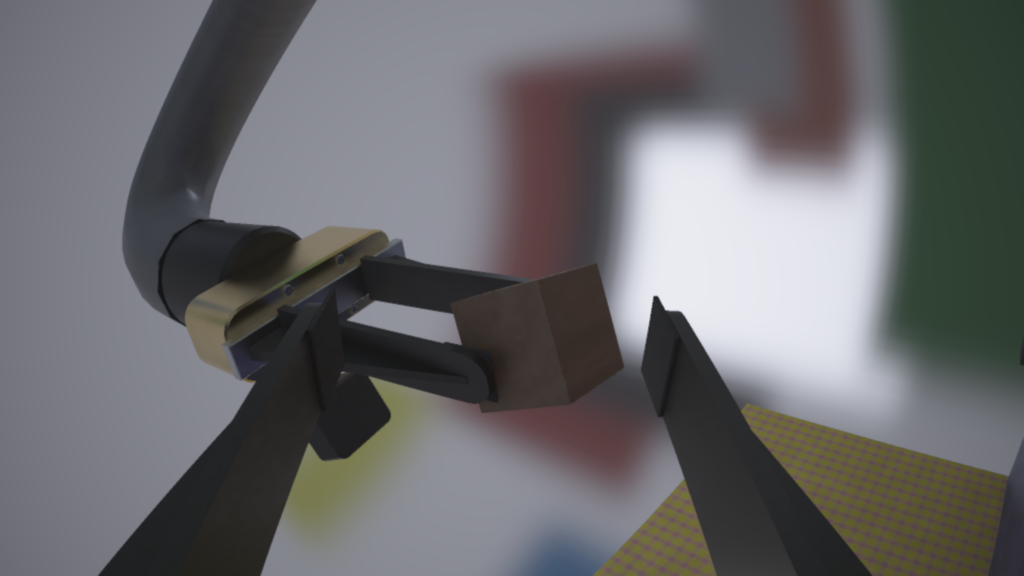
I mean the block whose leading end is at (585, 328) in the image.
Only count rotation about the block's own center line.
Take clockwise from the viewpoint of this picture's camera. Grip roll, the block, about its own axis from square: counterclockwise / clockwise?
Clockwise
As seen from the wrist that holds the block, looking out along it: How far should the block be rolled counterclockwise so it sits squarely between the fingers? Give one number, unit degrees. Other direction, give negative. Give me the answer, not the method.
-16
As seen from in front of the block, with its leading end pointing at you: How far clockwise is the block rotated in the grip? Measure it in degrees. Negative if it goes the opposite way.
16
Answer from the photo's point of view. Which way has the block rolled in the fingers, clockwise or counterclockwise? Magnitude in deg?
Clockwise, 16°
